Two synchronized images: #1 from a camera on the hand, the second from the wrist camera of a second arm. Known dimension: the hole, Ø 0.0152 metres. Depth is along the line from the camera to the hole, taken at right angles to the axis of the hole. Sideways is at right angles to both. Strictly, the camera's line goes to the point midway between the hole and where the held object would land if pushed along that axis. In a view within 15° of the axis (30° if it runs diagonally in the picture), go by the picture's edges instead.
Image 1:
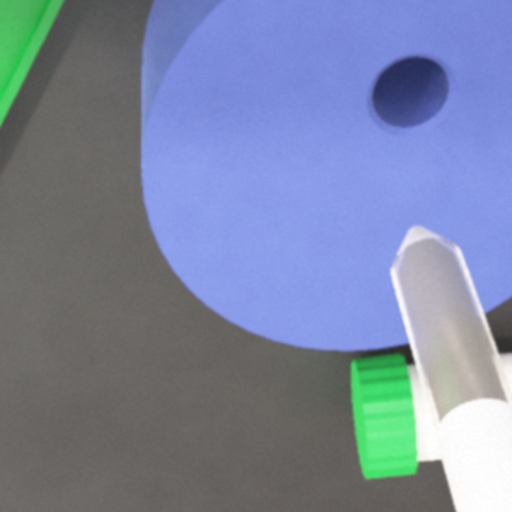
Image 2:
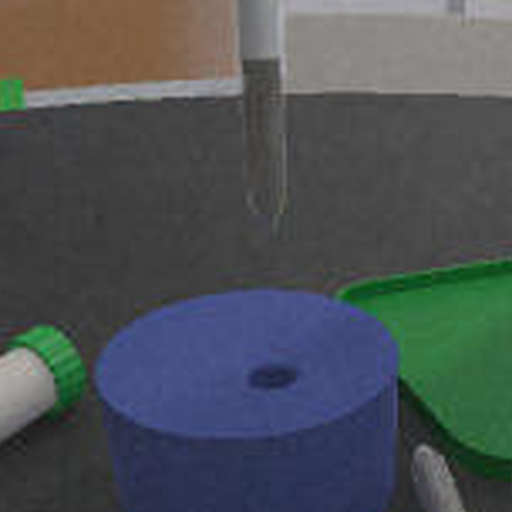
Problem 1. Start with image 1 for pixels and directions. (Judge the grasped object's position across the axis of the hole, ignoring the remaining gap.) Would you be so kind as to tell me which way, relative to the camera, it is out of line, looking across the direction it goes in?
Away from the camera
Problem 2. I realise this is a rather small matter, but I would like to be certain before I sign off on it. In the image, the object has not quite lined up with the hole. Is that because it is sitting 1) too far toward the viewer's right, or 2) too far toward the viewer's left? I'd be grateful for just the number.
2
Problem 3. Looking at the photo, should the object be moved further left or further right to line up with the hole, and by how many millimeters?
Further right, 7.2 mm
